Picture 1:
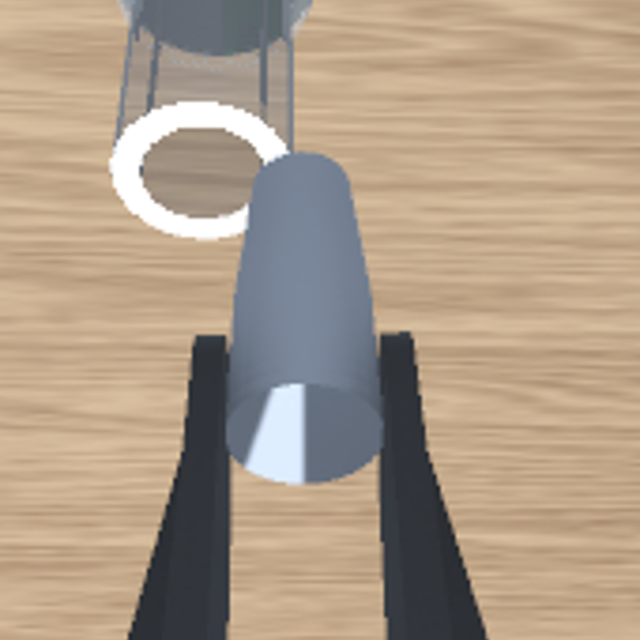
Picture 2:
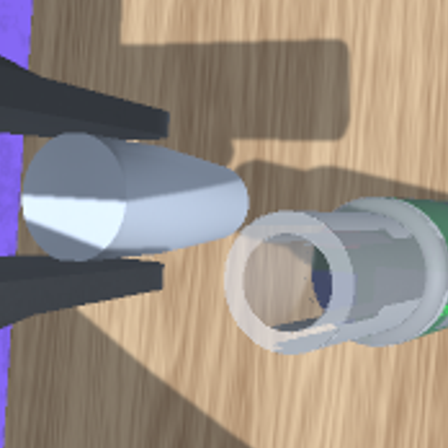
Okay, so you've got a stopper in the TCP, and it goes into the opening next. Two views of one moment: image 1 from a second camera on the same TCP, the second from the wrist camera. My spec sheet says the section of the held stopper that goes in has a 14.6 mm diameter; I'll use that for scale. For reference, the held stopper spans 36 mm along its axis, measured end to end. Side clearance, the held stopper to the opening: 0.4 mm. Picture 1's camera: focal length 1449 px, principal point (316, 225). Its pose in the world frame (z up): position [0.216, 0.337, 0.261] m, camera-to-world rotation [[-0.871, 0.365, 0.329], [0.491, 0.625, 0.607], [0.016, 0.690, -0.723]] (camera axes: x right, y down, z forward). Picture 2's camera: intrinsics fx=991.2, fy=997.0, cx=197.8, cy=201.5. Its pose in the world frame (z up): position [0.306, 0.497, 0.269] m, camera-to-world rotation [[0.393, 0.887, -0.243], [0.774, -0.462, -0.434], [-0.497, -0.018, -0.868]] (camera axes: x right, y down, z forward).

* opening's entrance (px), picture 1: (202, 173)
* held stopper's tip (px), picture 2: (215, 202)
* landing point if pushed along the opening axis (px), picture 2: (248, 203)
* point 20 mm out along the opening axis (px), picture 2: (226, 290)
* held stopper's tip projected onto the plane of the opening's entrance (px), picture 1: (300, 127)
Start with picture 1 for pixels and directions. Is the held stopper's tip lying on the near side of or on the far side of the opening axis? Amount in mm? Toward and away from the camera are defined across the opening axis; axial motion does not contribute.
near side, 7.9 mm
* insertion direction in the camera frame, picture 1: [-0.02, -0.69, 0.72]
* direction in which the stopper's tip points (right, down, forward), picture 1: [-0.02, -0.69, 0.72]
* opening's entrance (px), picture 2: (286, 282)
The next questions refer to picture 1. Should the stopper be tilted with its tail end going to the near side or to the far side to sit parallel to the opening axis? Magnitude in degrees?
0°
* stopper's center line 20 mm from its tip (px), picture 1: (303, 316)
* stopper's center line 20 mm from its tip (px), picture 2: (143, 199)
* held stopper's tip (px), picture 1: (301, 188)
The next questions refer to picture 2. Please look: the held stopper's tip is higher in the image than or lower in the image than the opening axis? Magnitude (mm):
higher, 12.7 mm
